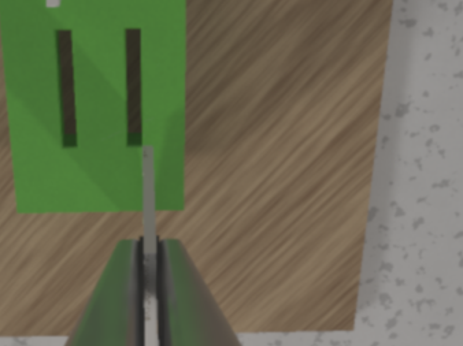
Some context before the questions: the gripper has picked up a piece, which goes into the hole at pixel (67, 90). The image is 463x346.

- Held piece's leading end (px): (148, 192)
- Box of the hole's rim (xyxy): [55, 29, 77, 147]
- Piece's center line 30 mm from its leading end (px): (150, 295)
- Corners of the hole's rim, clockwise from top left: (55, 30), (71, 29), (77, 147), (62, 147)
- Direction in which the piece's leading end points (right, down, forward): [0.00, -0.61, 0.79]
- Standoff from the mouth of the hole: 2.0 mm
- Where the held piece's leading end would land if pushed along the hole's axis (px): (147, 187)
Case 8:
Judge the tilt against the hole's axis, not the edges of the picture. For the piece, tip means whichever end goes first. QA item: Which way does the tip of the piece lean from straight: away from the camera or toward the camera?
The tip leans 9° toward the camera.
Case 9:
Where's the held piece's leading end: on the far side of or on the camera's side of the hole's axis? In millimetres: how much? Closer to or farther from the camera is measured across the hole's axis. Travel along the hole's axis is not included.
Far side, 21.1 mm
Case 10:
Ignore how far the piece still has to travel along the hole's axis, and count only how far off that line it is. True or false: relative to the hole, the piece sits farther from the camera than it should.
True
